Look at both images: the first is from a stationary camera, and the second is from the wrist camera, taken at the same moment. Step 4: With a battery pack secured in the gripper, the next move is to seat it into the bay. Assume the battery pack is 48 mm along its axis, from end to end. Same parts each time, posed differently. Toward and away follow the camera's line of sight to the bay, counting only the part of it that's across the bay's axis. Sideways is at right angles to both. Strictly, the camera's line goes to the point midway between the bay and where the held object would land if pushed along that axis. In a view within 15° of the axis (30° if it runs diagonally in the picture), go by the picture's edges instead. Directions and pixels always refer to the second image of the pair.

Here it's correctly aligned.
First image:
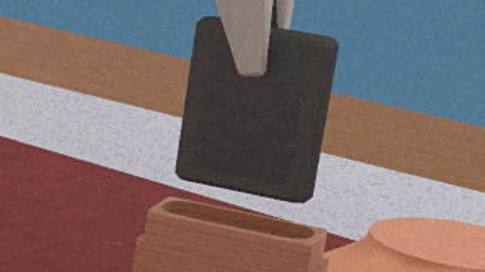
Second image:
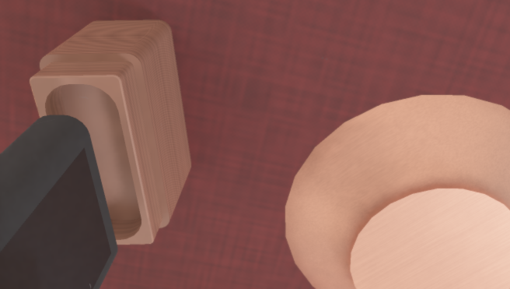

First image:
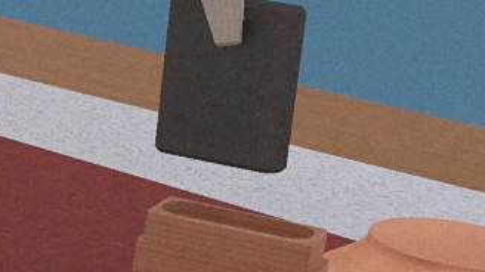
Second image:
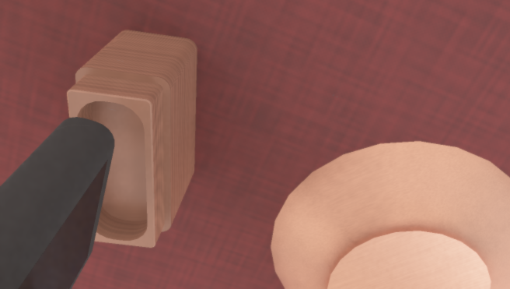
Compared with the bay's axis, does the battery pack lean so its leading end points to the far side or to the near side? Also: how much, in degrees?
3.2 deg to the far side
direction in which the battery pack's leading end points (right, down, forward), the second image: [-0.03, -0.43, 0.90]
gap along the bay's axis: 17 mm

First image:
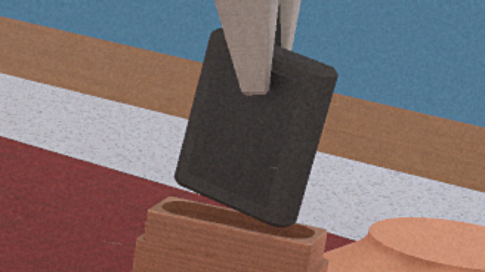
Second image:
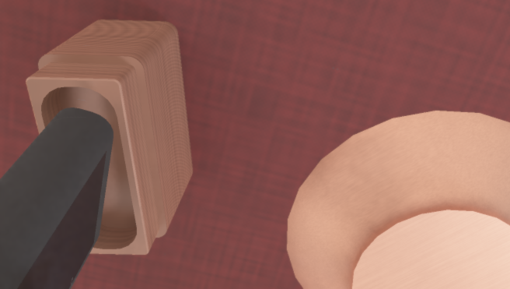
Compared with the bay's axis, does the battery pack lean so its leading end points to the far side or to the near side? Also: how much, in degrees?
5.1 deg to the near side
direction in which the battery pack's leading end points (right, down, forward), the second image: [0.01, -0.53, 0.85]
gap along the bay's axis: 4 mm

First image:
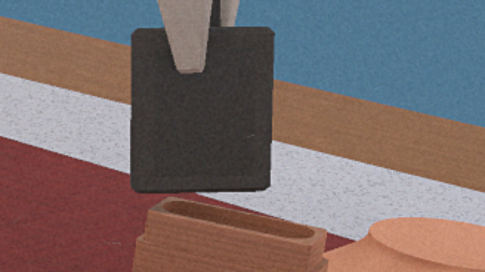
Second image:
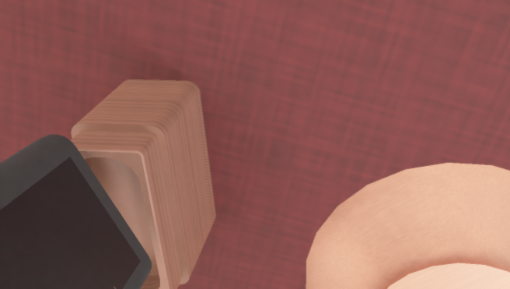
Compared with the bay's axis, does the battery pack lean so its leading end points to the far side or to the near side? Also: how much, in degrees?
8.3 deg to the far side
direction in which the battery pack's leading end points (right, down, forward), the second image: [0.02, -0.30, 0.96]
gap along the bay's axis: 7 mm
